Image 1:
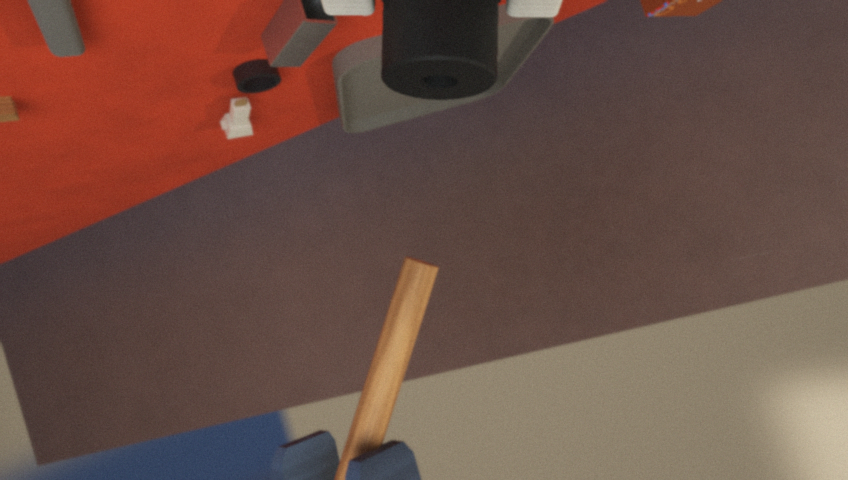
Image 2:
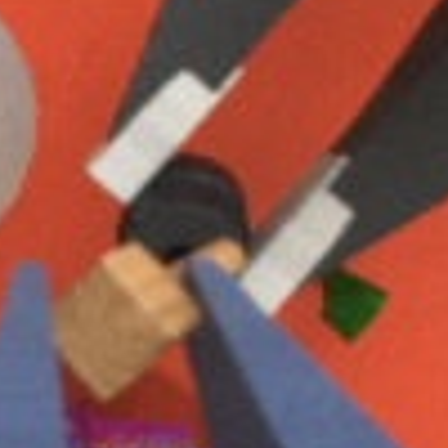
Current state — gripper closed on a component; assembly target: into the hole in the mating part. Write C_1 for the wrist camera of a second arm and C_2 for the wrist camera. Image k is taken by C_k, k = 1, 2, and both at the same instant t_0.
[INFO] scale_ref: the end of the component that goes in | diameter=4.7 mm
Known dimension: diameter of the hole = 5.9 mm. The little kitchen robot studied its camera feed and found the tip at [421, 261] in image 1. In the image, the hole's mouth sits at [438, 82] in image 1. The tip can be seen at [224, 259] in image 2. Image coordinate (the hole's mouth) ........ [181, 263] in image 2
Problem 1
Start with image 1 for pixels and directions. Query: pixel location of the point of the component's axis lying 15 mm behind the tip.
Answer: [387, 368]
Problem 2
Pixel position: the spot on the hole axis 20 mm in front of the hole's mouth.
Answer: [436, 209]
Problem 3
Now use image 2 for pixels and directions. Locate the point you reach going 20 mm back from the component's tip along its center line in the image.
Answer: [179, 285]
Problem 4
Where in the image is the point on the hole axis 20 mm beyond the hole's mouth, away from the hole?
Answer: [178, 307]
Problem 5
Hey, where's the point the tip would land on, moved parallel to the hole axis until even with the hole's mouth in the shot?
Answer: [222, 203]
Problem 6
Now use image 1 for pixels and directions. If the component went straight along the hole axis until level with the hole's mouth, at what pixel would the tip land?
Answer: [426, 53]
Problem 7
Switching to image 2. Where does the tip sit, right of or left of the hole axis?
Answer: Right
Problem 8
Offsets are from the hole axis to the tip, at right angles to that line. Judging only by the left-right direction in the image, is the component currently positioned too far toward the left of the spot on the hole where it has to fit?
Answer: No
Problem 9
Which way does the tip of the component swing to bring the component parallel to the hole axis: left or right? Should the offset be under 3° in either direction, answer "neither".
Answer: Left
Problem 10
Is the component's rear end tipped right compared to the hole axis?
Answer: No
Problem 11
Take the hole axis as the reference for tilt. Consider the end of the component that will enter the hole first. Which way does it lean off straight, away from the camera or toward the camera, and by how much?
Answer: Away from the camera, 8.2°
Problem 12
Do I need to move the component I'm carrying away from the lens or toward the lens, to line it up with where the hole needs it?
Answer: I need to move it away from the lens.
